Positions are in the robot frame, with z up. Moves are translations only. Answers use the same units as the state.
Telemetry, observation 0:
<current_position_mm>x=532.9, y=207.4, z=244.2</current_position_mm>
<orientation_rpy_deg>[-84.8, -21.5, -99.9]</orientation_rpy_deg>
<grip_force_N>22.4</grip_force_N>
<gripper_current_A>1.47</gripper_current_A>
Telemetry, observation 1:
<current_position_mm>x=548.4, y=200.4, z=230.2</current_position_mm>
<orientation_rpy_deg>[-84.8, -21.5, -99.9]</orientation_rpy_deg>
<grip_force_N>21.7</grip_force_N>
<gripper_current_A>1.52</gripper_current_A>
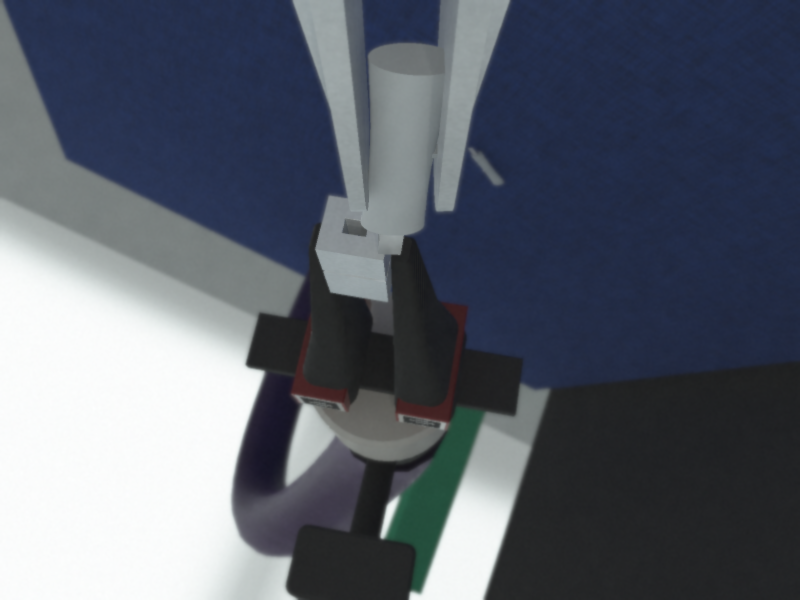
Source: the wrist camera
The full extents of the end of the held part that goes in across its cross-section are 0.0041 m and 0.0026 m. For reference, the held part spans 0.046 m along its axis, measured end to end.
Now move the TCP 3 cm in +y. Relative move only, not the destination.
x=0.0, y=30.0, z=0.0

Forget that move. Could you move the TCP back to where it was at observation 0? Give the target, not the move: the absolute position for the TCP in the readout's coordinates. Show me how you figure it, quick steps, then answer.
Now at x=548.4, y=200.4, z=230.2
Move by x=-15.5, y=7.0, z=14.0
x: 548.4 - 15.5 = 532.9
y: 200.4 + 7.0 = 207.4
z: 230.2 + 14.0 = 244.2
Answer: x=532.9, y=207.4, z=244.2
